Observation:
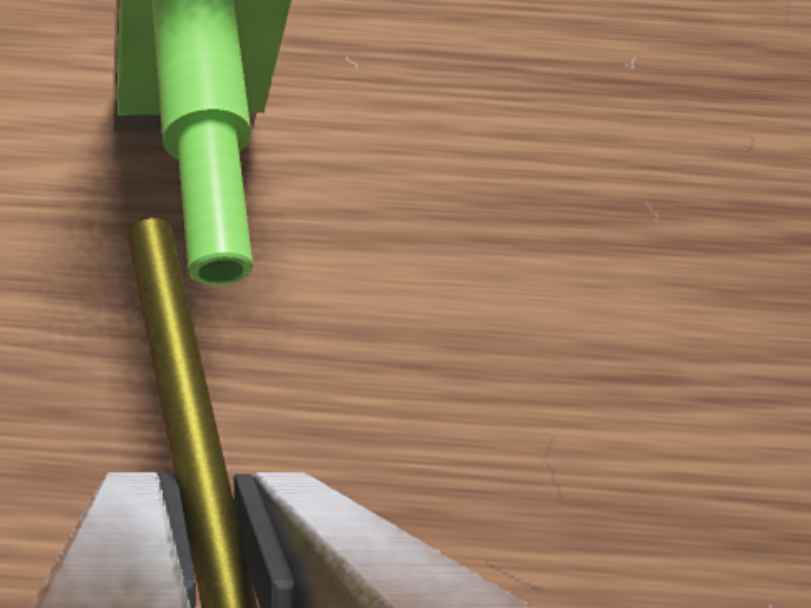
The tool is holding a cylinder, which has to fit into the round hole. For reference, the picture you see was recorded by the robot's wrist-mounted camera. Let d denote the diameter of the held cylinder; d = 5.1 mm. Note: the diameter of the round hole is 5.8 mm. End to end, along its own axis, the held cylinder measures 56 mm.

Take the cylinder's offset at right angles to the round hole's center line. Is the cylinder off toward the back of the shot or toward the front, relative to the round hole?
Toward the front
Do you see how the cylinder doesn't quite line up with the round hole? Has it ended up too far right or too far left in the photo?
It's ended up too far left.
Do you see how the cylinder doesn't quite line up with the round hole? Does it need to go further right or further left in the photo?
It needs to go further right.
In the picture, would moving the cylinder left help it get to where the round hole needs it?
No
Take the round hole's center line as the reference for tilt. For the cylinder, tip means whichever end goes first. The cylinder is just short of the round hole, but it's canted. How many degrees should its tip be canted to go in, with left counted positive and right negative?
-7.2°
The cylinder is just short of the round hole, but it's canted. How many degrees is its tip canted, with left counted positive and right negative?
+7.2°
